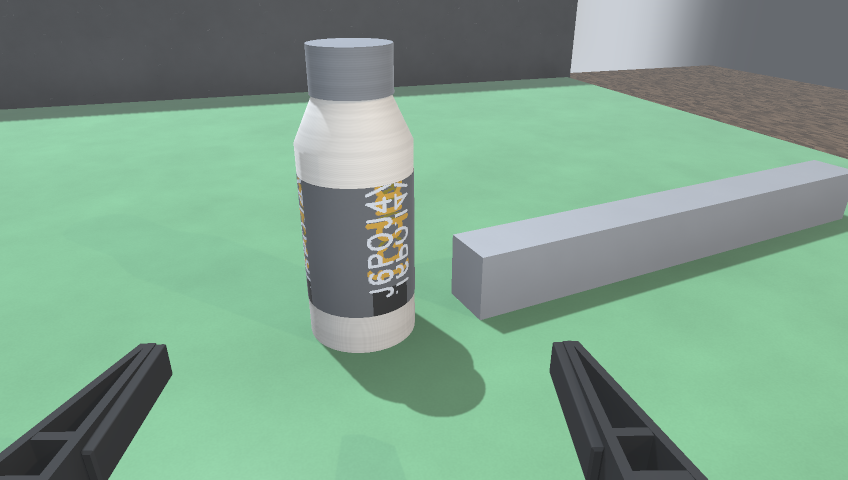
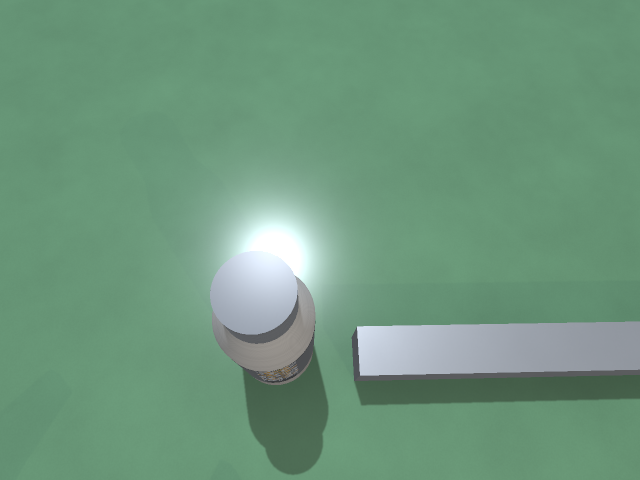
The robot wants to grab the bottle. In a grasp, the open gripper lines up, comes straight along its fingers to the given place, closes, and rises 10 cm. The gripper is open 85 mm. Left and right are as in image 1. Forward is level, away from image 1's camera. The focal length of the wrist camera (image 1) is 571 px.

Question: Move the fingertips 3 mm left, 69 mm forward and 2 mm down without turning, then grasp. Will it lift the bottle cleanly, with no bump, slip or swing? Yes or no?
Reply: No

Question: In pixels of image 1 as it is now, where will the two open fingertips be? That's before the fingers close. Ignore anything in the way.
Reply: [244, 237] and [498, 236]
